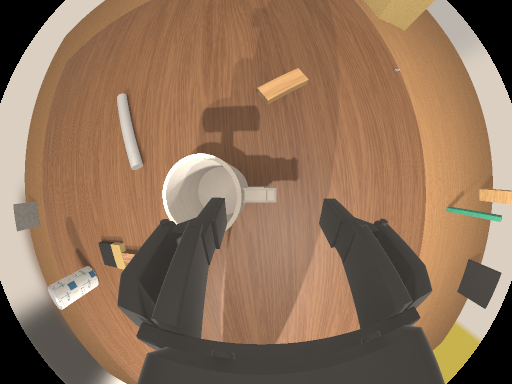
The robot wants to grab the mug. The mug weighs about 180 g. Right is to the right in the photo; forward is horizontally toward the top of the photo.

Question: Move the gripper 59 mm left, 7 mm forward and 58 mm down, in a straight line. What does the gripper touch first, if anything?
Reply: The mug

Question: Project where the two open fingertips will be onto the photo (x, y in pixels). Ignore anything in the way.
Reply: [182, 194] and [239, 194]

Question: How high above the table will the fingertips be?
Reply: 49 mm
